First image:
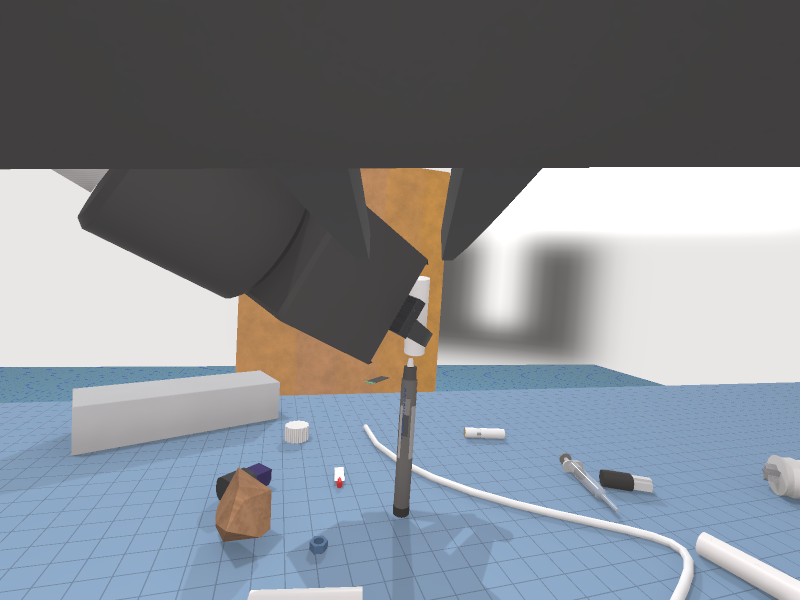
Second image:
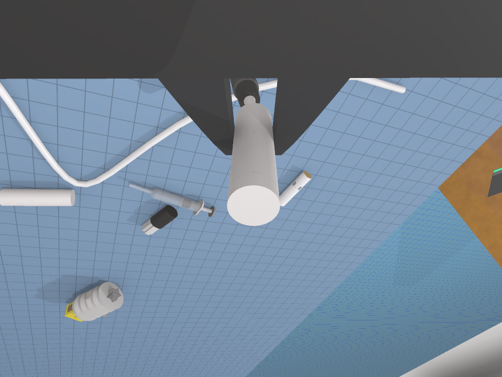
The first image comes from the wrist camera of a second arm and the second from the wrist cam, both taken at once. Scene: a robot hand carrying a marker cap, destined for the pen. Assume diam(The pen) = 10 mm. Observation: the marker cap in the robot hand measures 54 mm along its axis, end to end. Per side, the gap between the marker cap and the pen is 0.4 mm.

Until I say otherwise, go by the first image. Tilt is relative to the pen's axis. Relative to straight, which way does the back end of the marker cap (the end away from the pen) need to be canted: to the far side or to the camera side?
Far side
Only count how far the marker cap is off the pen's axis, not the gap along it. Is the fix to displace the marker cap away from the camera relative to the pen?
No
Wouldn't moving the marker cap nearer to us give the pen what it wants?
Yes
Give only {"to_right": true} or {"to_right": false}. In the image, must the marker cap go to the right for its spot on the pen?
{"to_right": false}
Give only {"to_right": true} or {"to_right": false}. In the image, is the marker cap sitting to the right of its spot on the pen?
{"to_right": true}
